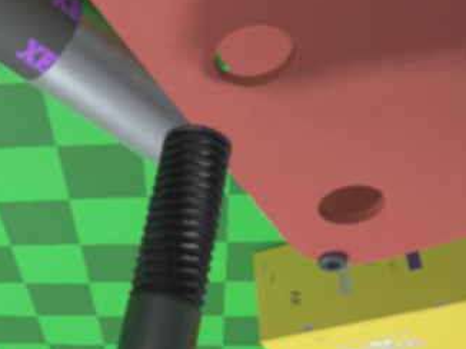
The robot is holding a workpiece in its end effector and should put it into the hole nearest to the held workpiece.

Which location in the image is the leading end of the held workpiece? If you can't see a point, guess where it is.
(197, 142)
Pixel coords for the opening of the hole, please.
(253, 57)
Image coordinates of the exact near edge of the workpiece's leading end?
(194, 123)
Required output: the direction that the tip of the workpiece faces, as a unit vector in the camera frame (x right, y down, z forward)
[0.24, -0.90, 0.37]
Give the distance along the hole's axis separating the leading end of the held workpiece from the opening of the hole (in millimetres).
13.2 mm
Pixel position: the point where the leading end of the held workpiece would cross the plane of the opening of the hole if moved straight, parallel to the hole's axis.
(196, 79)
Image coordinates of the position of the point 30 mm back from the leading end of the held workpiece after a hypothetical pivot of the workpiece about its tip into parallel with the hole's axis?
(202, 330)
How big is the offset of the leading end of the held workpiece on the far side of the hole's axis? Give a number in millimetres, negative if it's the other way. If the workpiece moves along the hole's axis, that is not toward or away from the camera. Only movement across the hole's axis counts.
2.9
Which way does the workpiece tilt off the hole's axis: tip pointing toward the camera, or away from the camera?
Toward
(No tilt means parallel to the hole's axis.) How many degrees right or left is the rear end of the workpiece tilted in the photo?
12° left.
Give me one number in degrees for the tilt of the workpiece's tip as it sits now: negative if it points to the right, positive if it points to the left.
-12°
